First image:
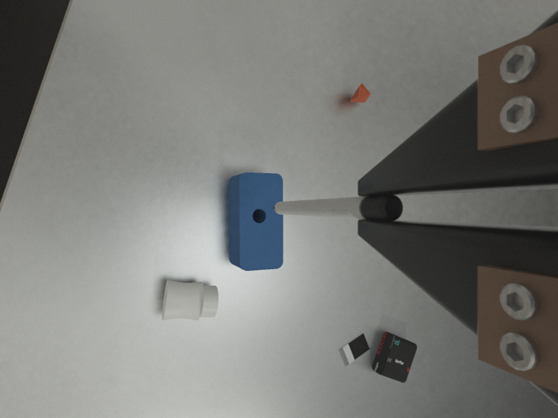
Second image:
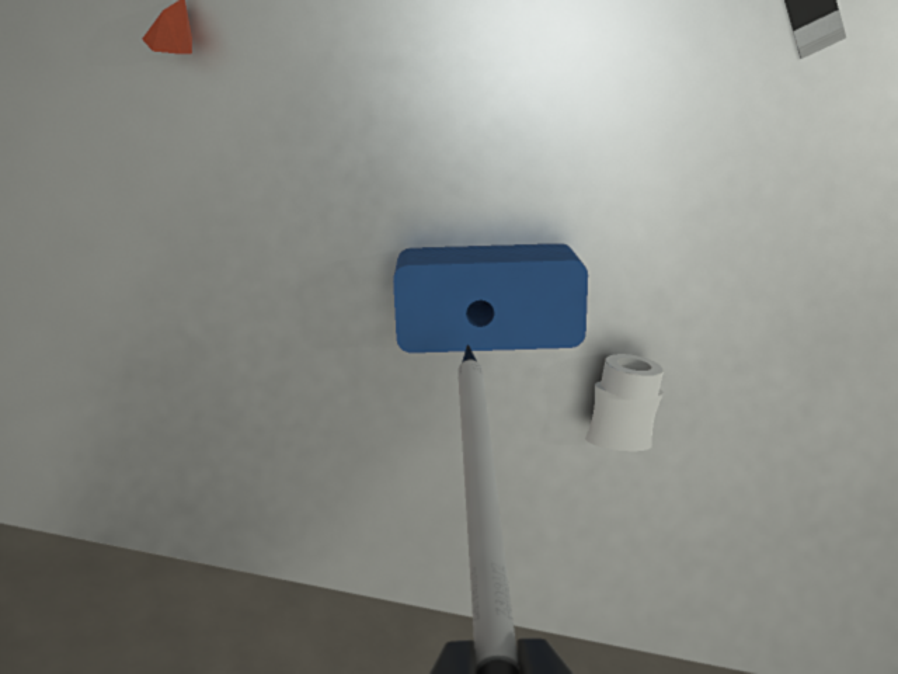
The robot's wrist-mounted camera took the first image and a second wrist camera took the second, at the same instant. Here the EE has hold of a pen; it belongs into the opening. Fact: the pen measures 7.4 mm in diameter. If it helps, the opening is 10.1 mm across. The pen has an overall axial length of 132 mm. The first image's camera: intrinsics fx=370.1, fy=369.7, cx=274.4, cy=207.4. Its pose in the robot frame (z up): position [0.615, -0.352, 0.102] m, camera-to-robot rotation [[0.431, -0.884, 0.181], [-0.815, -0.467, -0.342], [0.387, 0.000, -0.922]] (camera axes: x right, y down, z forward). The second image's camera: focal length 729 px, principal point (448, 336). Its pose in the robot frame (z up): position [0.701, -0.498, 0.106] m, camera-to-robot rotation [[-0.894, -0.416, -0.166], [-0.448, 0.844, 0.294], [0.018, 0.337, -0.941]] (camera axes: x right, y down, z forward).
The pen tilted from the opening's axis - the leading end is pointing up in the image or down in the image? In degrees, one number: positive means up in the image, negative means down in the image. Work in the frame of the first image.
0.2
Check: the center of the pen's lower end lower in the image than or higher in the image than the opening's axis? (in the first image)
Higher
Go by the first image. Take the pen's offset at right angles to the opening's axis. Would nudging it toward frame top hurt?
Yes
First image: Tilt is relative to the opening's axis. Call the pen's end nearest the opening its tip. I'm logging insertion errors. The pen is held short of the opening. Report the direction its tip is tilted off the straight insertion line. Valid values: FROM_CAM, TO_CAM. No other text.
FROM_CAM
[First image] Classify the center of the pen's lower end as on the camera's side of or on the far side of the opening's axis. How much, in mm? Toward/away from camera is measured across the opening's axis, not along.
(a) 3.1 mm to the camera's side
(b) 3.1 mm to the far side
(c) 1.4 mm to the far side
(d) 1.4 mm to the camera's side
d
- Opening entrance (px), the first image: (259, 216)
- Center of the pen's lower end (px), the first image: (273, 207)
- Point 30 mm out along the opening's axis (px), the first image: (276, 216)
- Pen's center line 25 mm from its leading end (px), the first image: (285, 207)
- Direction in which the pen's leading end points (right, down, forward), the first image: [-0.26, 0.00, 0.97]
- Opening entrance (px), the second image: (480, 313)
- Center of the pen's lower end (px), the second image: (467, 345)
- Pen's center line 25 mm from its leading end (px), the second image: (471, 386)
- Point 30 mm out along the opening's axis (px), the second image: (485, 342)
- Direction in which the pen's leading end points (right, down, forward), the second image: [-0.02, -0.46, 0.89]
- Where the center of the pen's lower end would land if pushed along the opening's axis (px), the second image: (464, 317)
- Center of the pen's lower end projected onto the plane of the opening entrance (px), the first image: (257, 207)
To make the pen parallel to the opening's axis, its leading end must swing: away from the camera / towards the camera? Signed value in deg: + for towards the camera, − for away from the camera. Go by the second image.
-7.8
